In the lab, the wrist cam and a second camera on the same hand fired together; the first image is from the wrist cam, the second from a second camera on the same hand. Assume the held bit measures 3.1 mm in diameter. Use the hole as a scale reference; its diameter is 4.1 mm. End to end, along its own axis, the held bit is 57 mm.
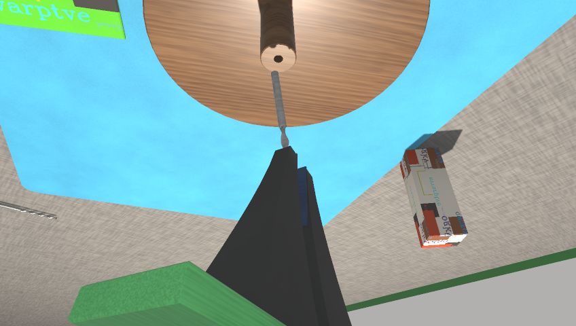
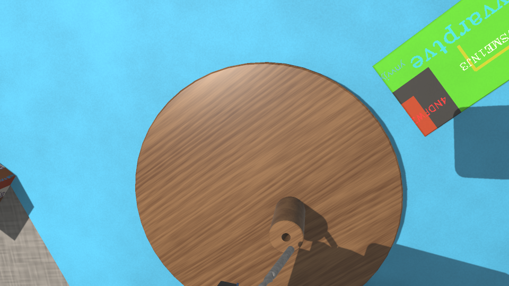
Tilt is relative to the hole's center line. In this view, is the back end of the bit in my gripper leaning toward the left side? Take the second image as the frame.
Yes
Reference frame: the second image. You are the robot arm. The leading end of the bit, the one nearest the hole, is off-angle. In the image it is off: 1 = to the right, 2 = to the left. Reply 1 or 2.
1
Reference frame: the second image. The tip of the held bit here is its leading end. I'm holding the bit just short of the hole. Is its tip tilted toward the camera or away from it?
Away from the camera.
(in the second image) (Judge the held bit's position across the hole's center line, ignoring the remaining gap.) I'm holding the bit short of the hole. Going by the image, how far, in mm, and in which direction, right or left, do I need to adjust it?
2.9 mm, left
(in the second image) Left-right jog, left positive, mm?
2.9 mm
